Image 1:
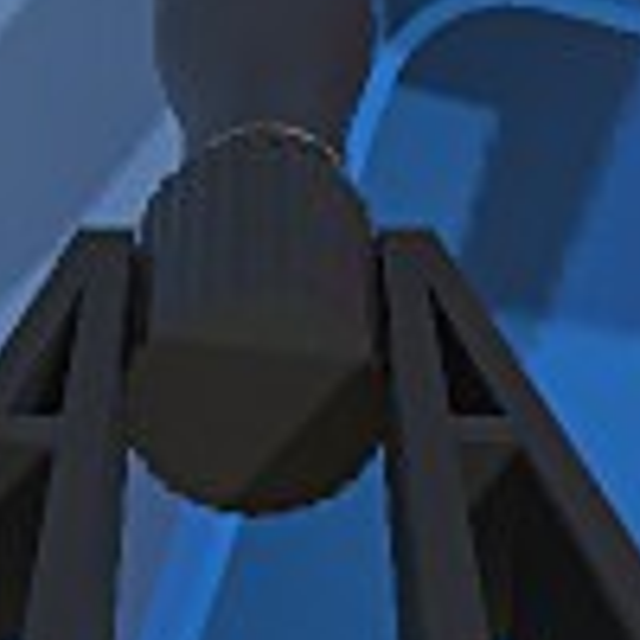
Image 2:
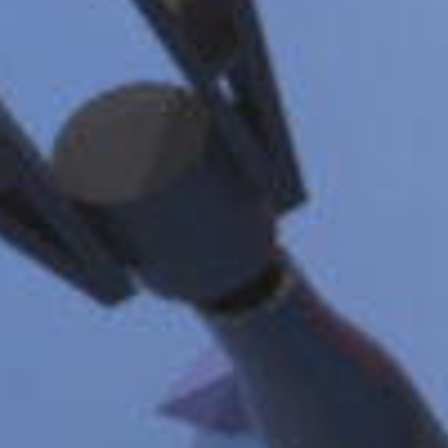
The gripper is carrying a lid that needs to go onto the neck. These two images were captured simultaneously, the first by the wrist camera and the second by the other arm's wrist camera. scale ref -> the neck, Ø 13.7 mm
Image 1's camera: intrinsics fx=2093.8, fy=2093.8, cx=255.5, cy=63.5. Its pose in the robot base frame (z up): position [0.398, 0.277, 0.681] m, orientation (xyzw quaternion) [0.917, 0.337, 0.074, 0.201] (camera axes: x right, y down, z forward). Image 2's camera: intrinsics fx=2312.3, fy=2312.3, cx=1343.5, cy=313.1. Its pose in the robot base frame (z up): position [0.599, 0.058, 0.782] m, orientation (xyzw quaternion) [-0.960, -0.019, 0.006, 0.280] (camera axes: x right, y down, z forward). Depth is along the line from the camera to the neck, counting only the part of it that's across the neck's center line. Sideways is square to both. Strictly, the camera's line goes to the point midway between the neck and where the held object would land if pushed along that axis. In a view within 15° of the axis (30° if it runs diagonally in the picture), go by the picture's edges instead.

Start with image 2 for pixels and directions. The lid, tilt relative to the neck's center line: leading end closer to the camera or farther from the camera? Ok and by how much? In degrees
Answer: 0°
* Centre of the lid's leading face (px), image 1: [256, 246]
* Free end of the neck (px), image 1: [266, 202]
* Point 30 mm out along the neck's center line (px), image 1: [268, 417]
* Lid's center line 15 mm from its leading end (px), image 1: [256, 353]
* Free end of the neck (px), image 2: [238, 277]
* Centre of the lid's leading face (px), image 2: [205, 243]
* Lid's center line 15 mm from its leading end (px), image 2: [154, 173]
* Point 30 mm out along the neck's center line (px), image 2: [135, 136]
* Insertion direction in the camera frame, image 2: [0.00, 0.54, 0.84]
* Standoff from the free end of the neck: 7.9 mm
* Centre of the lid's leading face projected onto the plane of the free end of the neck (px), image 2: [231, 277]
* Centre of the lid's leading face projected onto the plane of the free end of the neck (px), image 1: [256, 196]
